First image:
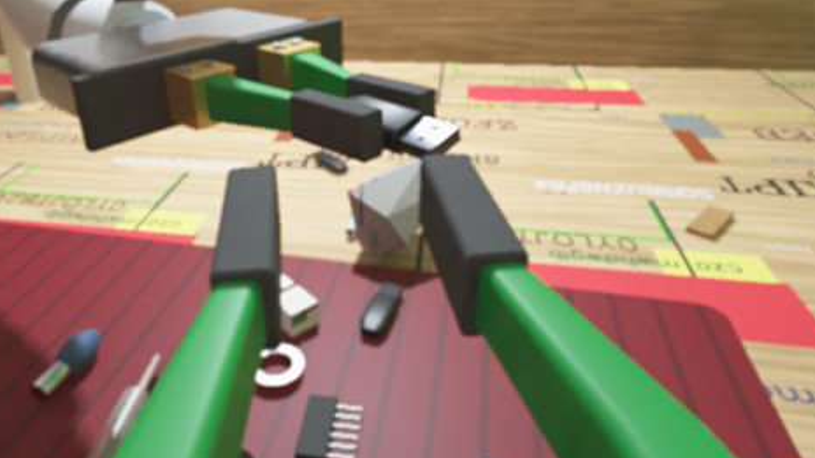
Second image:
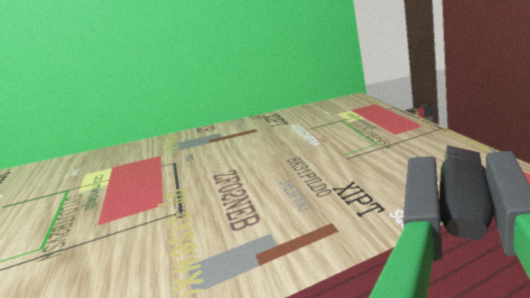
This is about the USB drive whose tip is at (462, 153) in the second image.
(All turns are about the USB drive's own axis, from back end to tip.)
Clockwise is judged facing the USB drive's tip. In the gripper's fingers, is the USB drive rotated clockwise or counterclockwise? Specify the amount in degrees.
Counterclockwise, 16 deg

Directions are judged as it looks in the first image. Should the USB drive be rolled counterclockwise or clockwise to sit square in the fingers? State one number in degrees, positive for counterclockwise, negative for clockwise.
-16

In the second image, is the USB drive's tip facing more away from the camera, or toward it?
Away
